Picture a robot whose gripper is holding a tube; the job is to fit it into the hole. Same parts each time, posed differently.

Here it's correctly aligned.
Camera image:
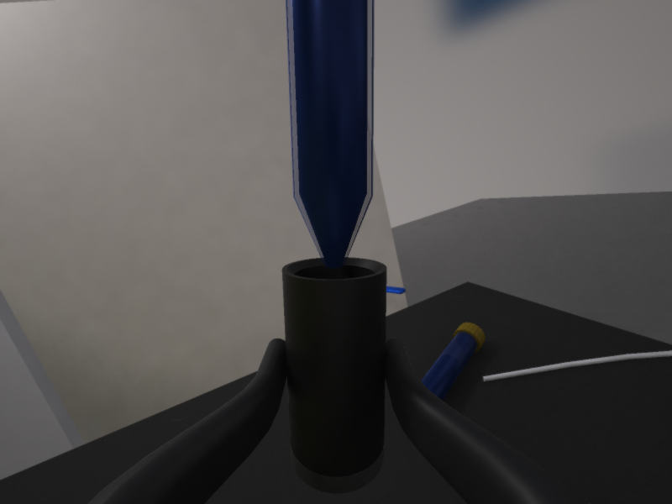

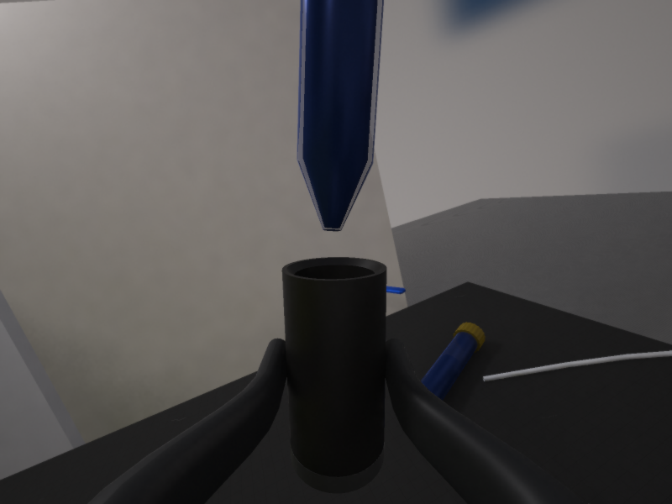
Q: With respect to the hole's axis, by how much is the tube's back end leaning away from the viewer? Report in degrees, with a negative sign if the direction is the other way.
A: 0
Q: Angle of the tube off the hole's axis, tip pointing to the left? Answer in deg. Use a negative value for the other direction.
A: 4
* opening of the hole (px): (334, 266)
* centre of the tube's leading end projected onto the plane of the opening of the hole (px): (332, 262)
